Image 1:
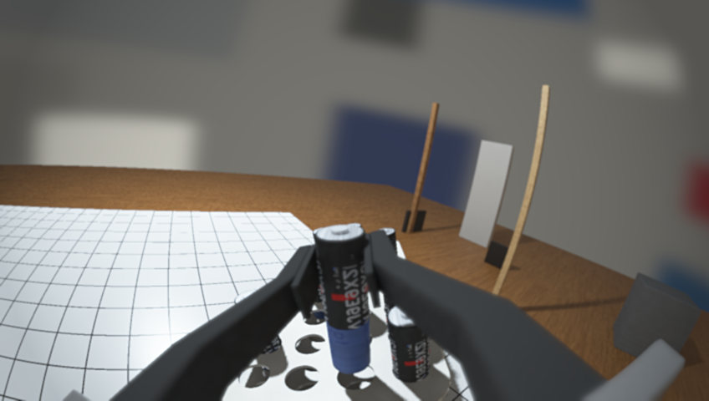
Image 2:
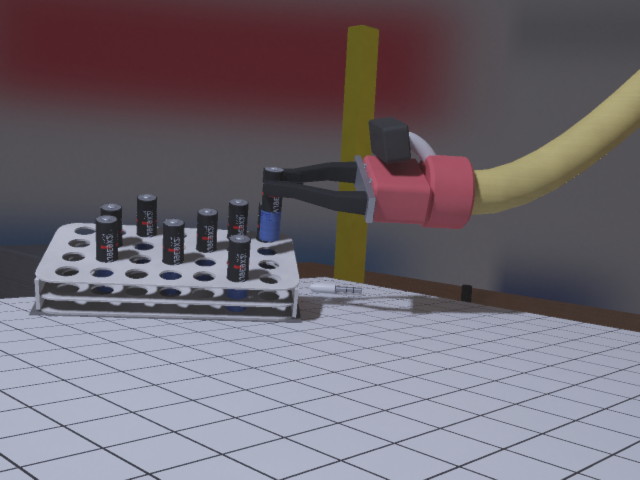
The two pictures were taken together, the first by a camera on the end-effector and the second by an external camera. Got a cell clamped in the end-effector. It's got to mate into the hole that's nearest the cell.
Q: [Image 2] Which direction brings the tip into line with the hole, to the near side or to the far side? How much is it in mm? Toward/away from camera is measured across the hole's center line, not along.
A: 0 mm
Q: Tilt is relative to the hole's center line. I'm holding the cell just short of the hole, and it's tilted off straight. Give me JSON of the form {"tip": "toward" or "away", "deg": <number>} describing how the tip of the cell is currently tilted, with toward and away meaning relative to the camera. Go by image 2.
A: {"tip": "toward", "deg": 6}
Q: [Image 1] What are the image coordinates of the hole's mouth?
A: (355, 375)
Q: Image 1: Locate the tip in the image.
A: (351, 360)
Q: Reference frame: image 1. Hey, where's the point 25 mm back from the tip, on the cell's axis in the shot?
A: (347, 321)
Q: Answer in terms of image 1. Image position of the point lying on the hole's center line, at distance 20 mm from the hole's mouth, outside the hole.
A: (348, 349)
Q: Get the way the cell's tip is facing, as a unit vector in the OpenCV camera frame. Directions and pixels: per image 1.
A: [0.06, 0.98, 0.20]
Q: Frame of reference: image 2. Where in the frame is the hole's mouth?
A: (267, 251)
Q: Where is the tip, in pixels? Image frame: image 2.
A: (269, 238)
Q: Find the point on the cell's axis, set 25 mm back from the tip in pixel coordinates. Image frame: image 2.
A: (271, 212)
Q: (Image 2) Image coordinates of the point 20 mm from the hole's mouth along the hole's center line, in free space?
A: (268, 231)
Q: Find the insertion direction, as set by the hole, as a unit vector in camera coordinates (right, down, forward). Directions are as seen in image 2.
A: [-0.10, 0.91, 0.40]
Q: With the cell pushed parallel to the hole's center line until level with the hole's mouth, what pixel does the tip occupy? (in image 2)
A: (268, 251)
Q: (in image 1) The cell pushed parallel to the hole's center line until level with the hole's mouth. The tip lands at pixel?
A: (355, 376)
